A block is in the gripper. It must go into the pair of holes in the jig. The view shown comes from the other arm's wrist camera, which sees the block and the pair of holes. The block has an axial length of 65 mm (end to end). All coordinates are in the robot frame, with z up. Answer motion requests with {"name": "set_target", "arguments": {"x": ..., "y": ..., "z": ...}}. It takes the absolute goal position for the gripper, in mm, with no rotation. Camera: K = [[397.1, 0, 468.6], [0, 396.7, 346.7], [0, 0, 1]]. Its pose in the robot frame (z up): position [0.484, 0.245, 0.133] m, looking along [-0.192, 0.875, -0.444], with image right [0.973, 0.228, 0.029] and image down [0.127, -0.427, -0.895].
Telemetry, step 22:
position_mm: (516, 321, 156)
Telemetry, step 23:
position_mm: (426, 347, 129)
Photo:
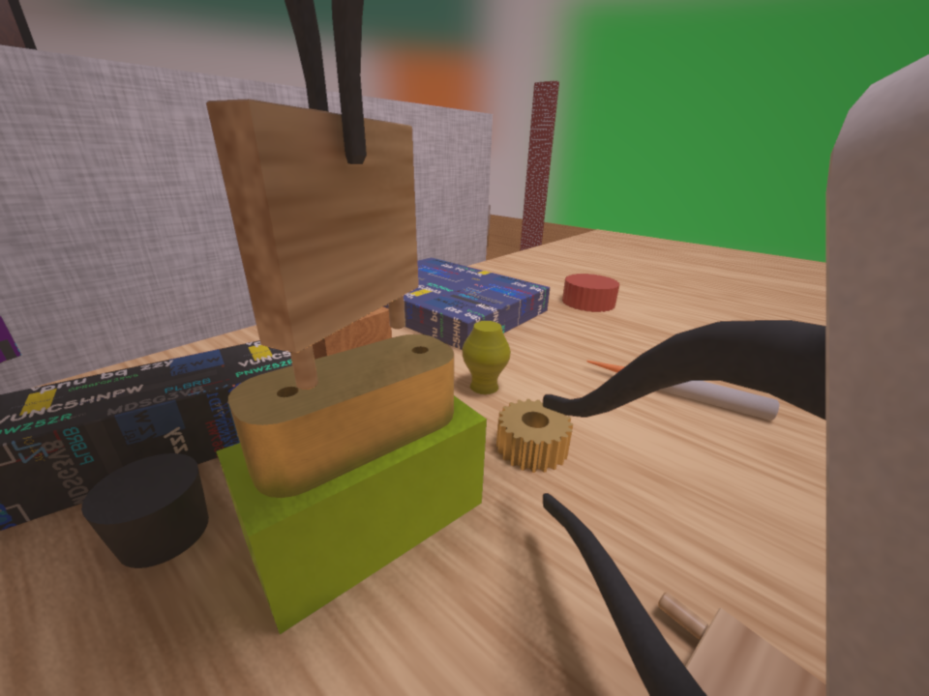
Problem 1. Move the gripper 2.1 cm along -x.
{"name": "set_target", "arguments": {"x": 405, "y": 347, "z": 129}}
